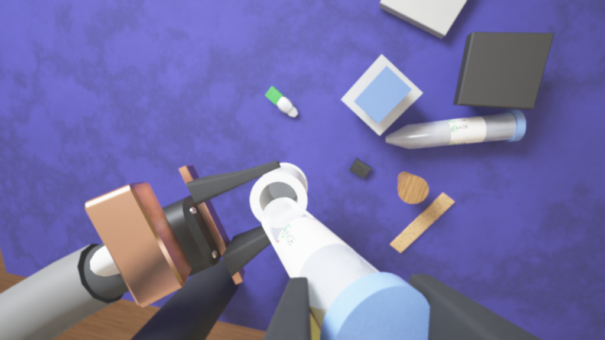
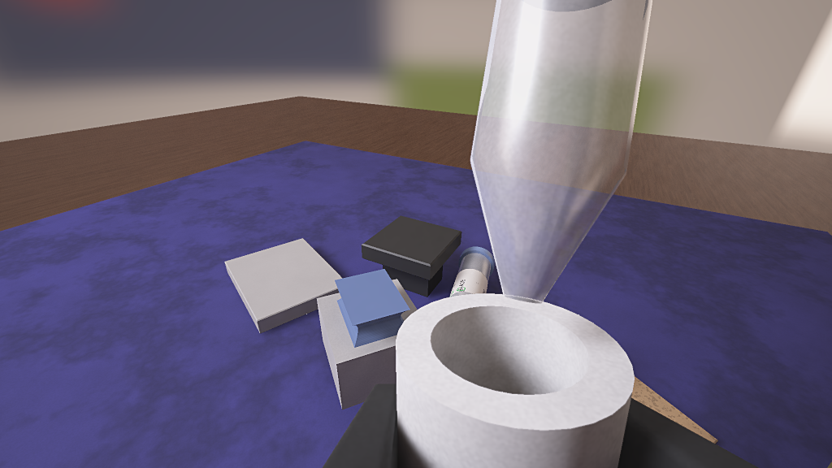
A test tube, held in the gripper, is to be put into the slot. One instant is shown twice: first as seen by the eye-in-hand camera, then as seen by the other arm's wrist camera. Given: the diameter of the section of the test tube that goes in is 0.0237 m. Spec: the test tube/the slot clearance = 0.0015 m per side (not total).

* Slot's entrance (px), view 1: [278, 200]
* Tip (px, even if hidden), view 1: [273, 207]
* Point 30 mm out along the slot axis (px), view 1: [273, 212]
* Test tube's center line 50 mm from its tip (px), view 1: [298, 237]
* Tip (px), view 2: [522, 299]
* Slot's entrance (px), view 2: [505, 341]
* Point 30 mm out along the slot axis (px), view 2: [519, 169]
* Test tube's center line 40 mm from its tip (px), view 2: [560, 58]
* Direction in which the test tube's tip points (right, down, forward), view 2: [-0.17, 0.99, -0.03]
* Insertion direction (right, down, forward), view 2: [0.00, 0.96, 0.27]
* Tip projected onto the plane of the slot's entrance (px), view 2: [517, 351]
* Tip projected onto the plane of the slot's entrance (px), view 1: [275, 203]
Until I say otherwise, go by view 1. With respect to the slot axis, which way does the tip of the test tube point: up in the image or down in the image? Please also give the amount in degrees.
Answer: Up, 2°
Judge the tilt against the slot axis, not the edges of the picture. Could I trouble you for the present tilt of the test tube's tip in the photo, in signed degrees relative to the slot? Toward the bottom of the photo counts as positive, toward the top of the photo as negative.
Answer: -2°
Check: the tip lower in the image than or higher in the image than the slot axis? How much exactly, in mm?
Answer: Lower, 2 mm
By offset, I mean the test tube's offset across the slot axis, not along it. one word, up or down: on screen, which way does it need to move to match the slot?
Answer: up
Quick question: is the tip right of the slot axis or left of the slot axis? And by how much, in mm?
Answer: Left, 2 mm
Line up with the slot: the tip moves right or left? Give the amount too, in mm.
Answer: Right, 2 mm
